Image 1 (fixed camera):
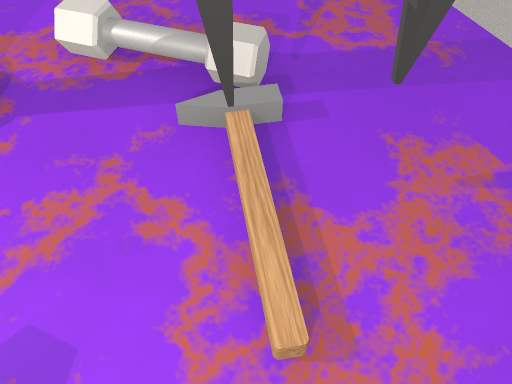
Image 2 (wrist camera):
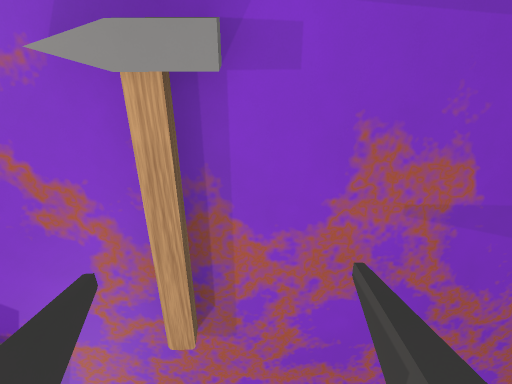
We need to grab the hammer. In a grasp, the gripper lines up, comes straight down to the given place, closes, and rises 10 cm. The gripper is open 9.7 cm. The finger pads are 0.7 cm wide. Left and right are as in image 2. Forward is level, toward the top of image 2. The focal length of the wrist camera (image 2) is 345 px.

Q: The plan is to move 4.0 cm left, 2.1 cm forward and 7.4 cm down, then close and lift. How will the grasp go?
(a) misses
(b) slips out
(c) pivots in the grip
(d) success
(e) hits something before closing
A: d

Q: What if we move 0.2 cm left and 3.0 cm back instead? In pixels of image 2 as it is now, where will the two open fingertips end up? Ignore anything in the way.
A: (106, 333) and (339, 323)

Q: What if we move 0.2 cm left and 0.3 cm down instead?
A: (93, 273) and (344, 262)

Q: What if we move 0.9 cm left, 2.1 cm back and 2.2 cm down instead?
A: (105, 282) and (315, 274)

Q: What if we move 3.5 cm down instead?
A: (124, 228) and (332, 220)

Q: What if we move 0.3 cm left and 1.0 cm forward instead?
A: (81, 257) and (348, 246)

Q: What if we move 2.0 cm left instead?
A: (41, 280) and (300, 270)

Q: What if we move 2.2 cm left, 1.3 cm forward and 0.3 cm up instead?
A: (20, 257) and (298, 246)
